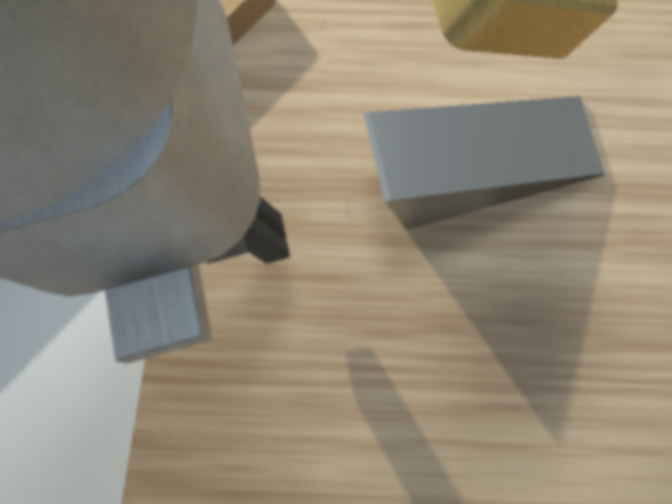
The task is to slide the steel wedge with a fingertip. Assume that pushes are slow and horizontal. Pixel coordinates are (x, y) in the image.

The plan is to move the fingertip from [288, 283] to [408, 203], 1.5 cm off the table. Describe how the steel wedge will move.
It slides along with almost no turn.
